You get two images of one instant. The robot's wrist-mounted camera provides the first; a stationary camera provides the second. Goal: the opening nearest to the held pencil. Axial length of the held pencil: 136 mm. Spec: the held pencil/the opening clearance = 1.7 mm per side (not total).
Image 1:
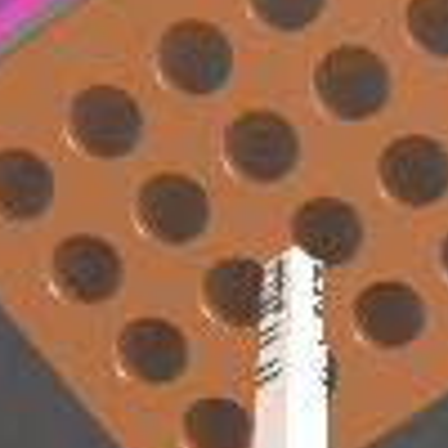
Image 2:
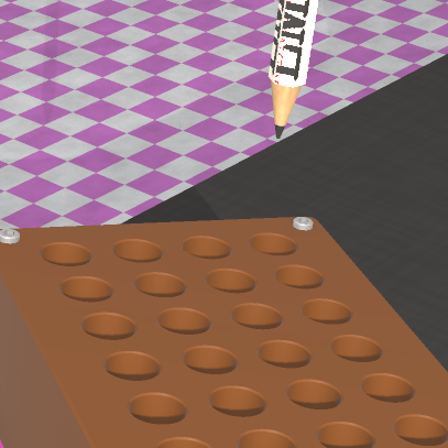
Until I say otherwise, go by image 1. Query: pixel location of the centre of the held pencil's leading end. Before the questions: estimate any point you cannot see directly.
[293, 244]
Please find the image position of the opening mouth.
[259, 147]
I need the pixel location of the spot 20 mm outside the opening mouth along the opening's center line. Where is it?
[256, 187]
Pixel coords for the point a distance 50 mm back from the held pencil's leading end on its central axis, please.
[291, 406]
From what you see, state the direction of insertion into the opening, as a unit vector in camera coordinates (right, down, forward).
[-0.04, -0.33, 0.94]
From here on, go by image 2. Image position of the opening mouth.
[257, 316]
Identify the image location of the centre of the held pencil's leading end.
[278, 138]
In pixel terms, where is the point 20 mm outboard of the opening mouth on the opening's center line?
[269, 233]
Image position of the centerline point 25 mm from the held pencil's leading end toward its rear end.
[295, 23]
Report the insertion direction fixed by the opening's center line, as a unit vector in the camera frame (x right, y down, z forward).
[-0.18, 0.91, 0.38]
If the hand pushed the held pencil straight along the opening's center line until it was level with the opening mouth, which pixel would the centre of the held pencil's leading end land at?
[249, 326]
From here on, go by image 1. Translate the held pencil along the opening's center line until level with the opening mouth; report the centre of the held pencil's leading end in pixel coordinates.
[295, 149]
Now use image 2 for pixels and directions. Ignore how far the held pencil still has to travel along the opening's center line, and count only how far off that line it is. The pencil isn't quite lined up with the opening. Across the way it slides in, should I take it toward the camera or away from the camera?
away
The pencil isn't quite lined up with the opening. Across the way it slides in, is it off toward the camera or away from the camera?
toward
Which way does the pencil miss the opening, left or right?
left
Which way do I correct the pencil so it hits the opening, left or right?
right
